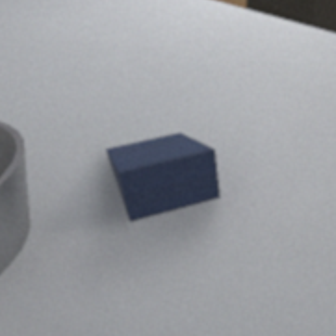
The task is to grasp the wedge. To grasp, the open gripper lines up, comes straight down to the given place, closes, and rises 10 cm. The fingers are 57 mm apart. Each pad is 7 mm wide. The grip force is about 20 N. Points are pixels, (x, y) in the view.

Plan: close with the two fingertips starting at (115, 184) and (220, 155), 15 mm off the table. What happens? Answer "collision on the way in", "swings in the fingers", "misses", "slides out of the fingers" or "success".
success
